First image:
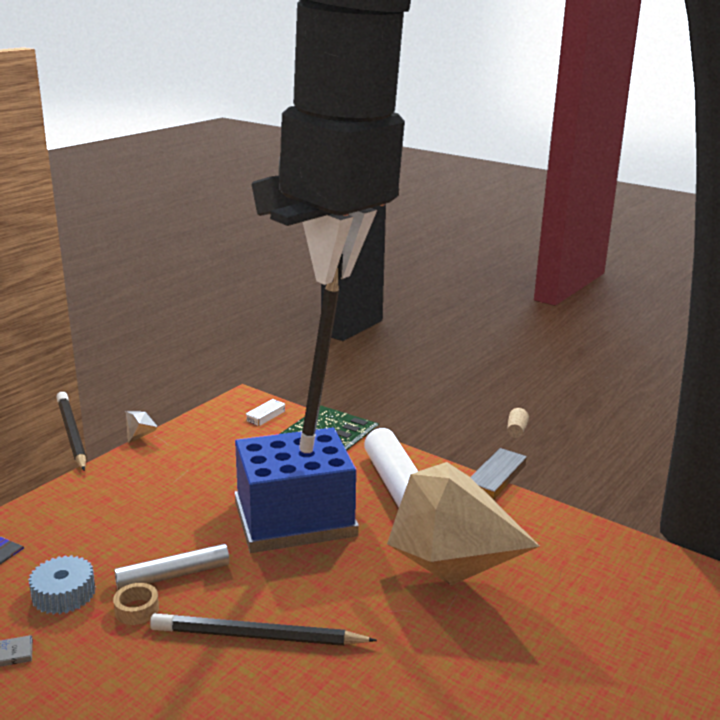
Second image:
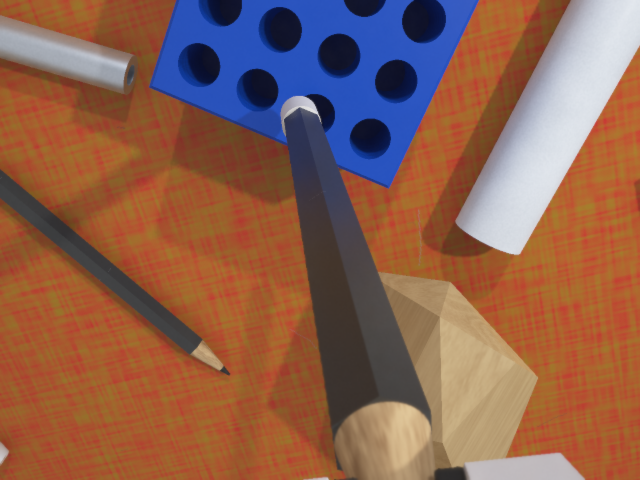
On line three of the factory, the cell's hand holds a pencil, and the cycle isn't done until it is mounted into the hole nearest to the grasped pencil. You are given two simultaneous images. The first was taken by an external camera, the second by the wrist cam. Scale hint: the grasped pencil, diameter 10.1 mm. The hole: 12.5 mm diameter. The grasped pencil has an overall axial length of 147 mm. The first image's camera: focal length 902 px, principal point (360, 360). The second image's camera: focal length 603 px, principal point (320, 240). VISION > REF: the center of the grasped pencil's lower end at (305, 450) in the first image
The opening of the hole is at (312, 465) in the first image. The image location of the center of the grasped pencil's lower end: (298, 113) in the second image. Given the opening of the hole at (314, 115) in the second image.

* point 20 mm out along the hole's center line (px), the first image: (312, 442)
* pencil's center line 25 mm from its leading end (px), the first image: (310, 420)
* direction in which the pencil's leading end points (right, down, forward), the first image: [-0.16, 0.90, 0.41]
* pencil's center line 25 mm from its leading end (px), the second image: (304, 137)
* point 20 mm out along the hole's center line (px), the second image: (312, 125)
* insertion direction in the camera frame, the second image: [0.02, -0.34, 0.94]
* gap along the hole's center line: 13.5 mm
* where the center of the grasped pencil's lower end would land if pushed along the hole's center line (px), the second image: (301, 107)
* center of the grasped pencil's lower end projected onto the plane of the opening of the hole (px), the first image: (306, 466)
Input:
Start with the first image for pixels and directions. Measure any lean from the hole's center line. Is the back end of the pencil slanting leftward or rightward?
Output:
It slants rightward.
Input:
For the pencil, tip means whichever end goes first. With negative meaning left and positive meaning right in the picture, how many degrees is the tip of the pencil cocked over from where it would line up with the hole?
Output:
-8.4°
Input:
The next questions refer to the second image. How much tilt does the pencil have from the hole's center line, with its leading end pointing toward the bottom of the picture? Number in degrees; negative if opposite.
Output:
-5.1
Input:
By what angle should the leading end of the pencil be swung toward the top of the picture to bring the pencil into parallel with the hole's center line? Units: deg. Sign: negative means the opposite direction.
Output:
-5.1
